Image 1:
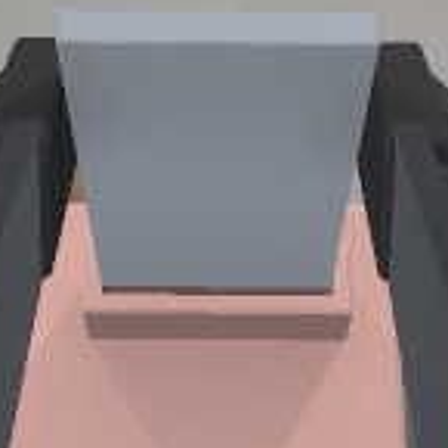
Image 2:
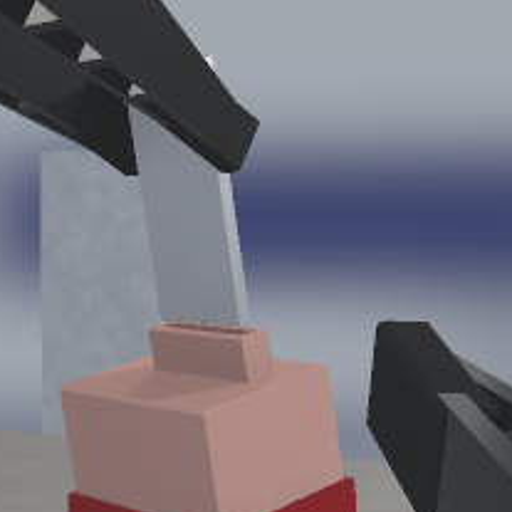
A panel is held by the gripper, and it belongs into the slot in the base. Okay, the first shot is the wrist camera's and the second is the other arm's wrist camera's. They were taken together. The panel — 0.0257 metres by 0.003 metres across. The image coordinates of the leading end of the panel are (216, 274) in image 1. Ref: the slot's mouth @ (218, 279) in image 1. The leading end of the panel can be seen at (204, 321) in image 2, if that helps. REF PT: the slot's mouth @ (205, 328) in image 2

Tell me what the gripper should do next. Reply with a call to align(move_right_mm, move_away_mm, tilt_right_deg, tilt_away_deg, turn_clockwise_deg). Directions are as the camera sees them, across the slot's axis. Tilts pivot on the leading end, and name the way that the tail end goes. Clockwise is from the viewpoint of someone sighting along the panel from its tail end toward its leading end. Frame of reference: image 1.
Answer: align(0.2, 0.0, 0, 0, 0)
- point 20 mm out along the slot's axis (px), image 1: (219, 211)
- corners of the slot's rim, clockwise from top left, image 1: (102, 262), (333, 264), (334, 295), (101, 294)
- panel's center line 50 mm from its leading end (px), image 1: (217, 63)
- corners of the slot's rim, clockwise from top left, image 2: (160, 326), (172, 322), (254, 330), (241, 335)
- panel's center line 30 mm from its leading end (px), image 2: (183, 185)
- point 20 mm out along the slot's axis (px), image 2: (192, 238)
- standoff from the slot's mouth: 1.5 mm
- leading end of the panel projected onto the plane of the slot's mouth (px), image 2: (205, 328)
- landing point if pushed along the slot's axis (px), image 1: (216, 279)
